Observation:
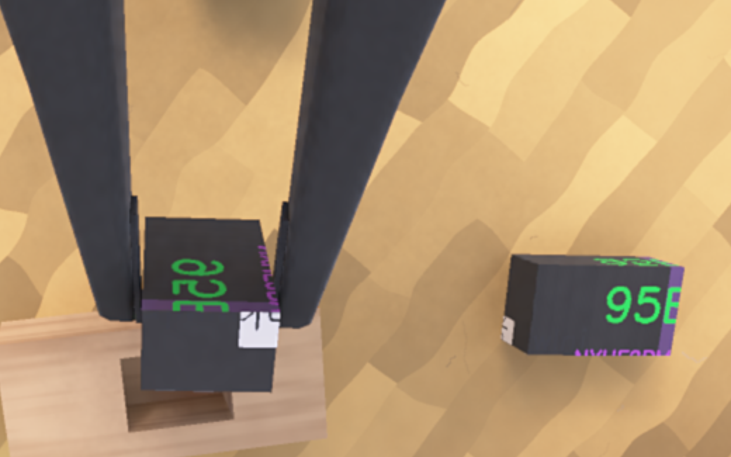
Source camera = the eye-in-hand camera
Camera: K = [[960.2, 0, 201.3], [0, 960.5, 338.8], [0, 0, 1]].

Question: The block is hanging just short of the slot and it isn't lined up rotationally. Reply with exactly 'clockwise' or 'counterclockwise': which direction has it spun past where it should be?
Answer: clockwise

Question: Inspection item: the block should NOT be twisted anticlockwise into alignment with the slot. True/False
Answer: False

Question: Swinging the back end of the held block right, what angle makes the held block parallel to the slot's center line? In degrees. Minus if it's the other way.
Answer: 4

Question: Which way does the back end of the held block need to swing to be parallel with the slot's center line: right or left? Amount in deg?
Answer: 4° right

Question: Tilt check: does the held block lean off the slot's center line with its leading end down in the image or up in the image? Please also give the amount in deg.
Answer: 17° up

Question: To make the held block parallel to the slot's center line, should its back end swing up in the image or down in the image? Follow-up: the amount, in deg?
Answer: 17° up

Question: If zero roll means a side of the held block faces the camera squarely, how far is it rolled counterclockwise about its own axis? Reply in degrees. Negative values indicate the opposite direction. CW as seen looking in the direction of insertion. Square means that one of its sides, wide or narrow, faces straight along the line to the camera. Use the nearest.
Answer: -7

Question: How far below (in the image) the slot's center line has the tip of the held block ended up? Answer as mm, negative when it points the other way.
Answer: -33.7

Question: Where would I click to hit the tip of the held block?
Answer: [200, 253]

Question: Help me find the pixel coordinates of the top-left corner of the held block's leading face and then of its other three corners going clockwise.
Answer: [144, 215], [259, 219], [253, 289], [143, 286]

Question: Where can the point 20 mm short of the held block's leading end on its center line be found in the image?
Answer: [204, 302]

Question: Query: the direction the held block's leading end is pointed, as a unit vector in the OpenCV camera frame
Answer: [-0.04, -0.51, 0.86]

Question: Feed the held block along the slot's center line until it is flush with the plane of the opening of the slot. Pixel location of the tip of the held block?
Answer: [190, 238]

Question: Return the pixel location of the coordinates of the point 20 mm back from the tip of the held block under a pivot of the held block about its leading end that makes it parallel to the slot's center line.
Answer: [214, 272]
